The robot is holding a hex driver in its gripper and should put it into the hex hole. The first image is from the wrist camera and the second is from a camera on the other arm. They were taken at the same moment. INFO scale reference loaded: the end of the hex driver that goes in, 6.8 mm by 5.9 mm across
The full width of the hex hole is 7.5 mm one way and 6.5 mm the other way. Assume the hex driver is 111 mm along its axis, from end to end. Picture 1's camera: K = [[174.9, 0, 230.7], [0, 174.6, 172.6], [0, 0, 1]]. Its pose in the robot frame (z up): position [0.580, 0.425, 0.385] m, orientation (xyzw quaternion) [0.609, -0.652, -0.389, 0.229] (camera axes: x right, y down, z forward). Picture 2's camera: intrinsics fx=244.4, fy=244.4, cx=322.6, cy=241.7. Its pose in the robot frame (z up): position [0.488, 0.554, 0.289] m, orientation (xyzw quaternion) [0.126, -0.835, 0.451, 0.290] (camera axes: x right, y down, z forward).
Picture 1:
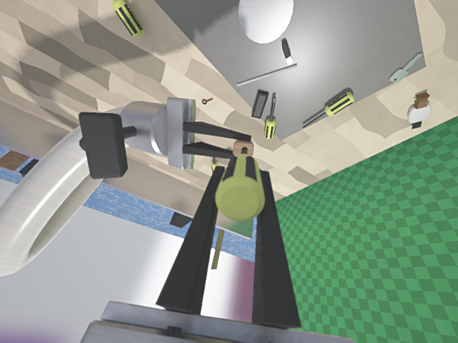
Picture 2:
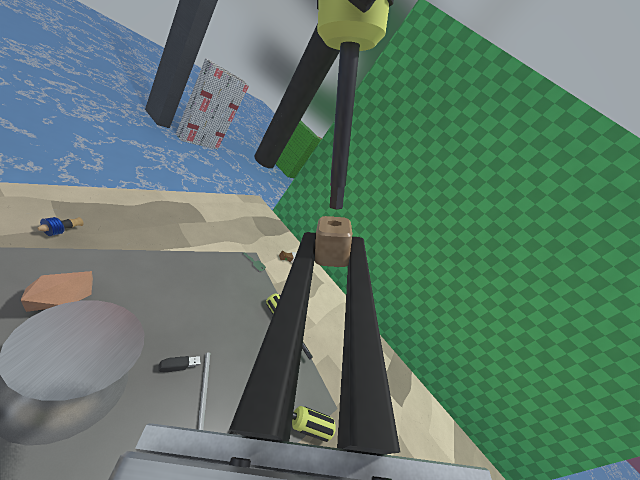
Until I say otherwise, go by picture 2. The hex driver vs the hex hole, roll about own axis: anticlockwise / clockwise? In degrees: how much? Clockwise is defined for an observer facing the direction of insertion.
Unclear from this view: somewhere between 17° clockwise and 15° anticlockwise. I'd look again from closer, or from another side.

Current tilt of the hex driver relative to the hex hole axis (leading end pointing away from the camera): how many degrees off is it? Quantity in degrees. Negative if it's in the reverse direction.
0

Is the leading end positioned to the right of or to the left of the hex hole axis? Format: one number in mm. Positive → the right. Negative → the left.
0.0
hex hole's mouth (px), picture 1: (244, 149)
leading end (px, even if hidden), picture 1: (244, 151)
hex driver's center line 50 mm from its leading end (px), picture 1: (243, 164)
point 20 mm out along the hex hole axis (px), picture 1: (244, 153)
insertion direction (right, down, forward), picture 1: [0.09, -0.33, 0.94]
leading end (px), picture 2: (336, 207)
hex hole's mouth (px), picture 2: (334, 223)
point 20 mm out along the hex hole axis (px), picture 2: (338, 180)
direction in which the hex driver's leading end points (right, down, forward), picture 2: [-0.06, 0.90, 0.44]
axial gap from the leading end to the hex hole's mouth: 7.6 mm
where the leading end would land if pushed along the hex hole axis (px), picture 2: (334, 223)
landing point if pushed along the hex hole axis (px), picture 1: (244, 149)
